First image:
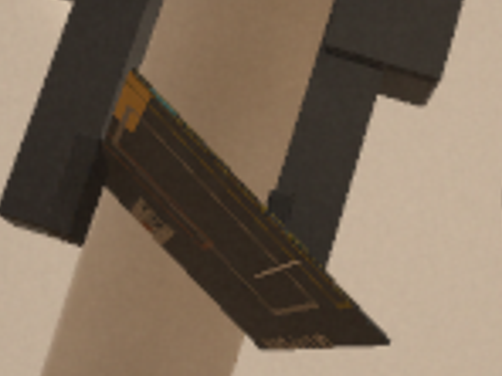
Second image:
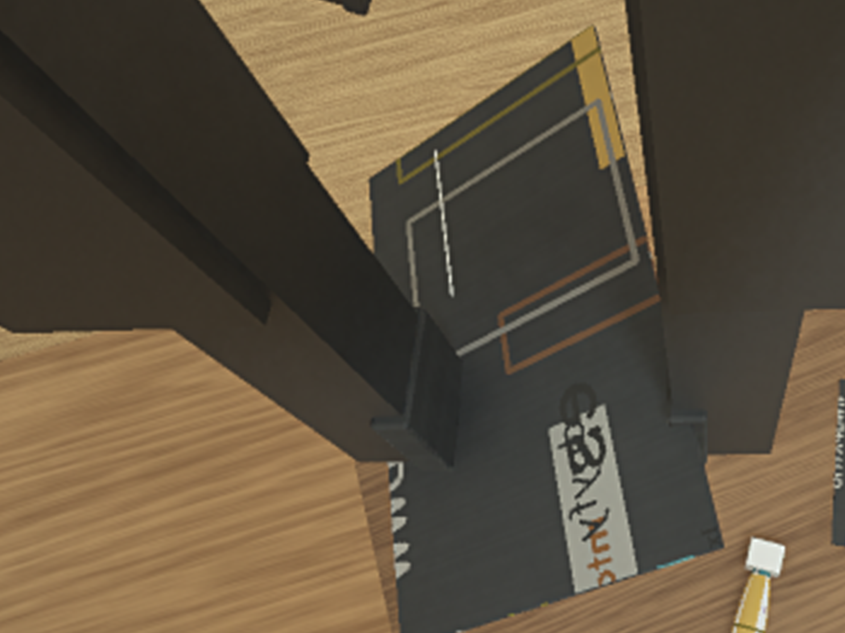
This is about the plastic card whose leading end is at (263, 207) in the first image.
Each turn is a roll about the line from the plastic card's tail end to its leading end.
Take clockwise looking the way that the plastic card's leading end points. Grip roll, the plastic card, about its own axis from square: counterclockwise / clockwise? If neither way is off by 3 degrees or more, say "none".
Counterclockwise
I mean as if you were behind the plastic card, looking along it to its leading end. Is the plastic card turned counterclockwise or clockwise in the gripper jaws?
Counterclockwise
